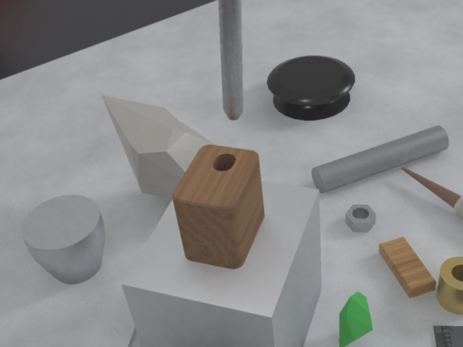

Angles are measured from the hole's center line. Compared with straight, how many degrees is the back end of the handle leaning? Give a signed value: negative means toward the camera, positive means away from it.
-2°
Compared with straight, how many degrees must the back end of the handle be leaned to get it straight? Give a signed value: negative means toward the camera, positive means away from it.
+2°
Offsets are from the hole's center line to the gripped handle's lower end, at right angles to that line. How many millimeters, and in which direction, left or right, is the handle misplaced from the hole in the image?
7 mm, right
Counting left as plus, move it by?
7 mm
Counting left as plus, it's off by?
-7 mm
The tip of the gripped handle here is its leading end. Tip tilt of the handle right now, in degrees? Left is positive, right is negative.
+4°
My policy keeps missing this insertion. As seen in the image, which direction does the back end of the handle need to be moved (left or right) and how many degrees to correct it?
Left, 4 degrees
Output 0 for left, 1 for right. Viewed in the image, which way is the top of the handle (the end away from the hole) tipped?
1
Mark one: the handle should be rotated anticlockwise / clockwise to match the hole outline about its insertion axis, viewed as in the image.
clockwise
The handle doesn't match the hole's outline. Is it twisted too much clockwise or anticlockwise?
anticlockwise
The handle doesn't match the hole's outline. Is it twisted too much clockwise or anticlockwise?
anticlockwise
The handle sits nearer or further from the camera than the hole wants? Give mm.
Further, 4 mm.
